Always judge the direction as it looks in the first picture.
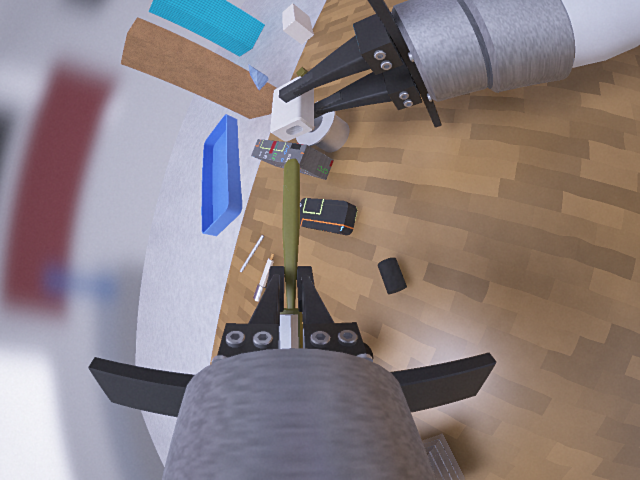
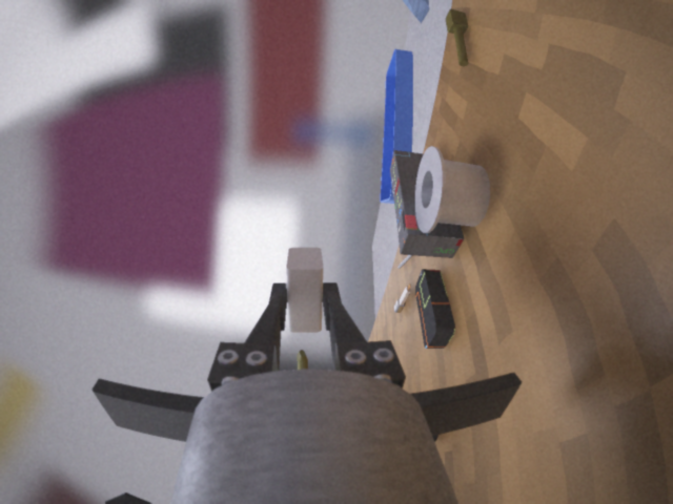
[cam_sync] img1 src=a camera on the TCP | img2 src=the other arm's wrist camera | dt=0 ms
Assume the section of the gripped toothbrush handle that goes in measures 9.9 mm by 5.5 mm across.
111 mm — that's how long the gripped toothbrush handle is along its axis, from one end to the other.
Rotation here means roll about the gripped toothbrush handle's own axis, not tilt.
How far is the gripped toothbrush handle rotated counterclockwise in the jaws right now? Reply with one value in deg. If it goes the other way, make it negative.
24
